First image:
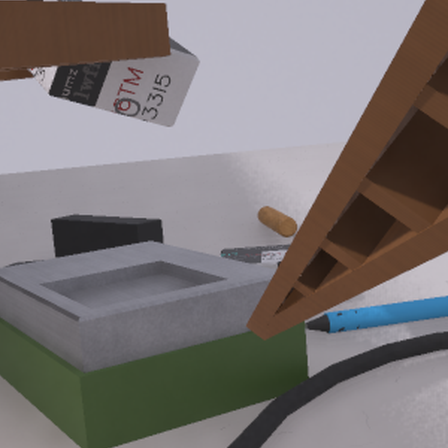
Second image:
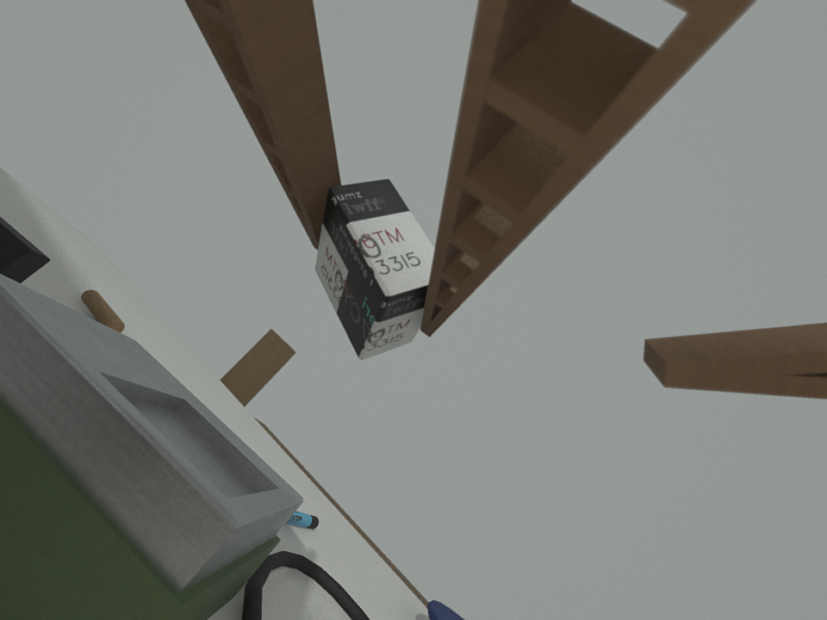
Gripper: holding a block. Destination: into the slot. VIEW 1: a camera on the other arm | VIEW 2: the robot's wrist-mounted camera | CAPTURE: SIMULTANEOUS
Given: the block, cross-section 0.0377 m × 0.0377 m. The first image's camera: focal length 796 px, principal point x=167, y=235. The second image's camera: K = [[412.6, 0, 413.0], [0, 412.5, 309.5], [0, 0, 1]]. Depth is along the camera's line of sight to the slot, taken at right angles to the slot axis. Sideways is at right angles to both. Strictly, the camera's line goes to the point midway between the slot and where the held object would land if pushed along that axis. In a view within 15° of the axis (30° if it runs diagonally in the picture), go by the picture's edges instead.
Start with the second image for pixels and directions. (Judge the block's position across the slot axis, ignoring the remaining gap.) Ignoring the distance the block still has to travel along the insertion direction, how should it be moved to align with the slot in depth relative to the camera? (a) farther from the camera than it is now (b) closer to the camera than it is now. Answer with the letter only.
a

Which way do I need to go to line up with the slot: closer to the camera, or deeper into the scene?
Deeper into the scene.

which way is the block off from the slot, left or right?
left

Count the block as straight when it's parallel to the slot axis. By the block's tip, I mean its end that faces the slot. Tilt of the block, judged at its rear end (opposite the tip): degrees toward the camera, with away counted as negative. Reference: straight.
-10°

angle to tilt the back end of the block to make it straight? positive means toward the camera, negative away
+10°

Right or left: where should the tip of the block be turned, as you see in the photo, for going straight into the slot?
right

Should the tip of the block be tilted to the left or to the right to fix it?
The tip should be tilted to the right.
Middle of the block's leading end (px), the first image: x=89, y=88
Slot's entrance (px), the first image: x=130, y=281
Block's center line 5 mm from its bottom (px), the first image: x=95, y=72
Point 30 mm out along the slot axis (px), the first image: x=119, y=181
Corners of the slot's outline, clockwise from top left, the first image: x=38, y=284, x=160, y=260, x=228, y=279, x=91, y=308
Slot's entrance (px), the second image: x=201, y=438
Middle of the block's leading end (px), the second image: x=344, y=280
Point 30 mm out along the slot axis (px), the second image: x=282, y=354
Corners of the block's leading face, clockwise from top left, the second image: x=327, y=191, x=385, y=295, x=358, y=357, x=314, y=269
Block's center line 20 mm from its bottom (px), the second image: x=401, y=265
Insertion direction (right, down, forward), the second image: [-0.63, 0.72, -0.31]
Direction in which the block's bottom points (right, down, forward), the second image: [-0.83, 0.27, -0.48]
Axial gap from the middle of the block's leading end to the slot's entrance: 57.2 mm
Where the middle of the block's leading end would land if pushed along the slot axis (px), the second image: x=191, y=437
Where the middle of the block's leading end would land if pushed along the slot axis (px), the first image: x=110, y=285

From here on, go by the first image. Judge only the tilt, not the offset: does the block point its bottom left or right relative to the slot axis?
Left
